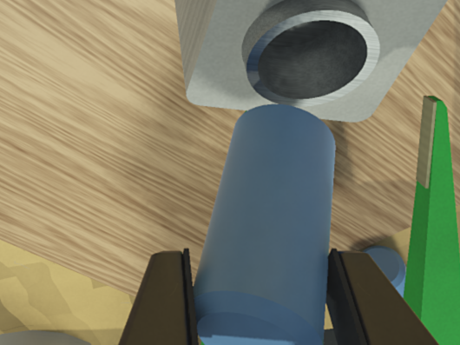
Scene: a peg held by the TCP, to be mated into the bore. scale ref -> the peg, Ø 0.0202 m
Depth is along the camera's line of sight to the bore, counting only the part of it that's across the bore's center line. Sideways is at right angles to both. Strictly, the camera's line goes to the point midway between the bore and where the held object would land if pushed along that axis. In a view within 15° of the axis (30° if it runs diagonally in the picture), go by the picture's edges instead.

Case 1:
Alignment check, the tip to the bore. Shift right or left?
Right

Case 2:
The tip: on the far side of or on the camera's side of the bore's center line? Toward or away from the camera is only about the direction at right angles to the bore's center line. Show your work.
Tip at x=283, y=134, bore at x=311, y=62
Gap along the axis ≈ 7.9 mm
Pushed straight in, it lands at x=275, y=105
Its miss has a component of 32.2 px away from the camera
Scale that way ≈ 3.26 px/mm
Offset = 32.2 / 3.26 = 9.9 mm
So: Far side

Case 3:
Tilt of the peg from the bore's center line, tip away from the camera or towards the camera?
Away
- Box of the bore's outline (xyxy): [257, 19, 367, 99]
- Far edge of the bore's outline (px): x=322, y=96
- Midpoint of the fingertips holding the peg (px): x=255, y=262
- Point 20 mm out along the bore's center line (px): x=341, y=139
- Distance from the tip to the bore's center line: 13.9 mm
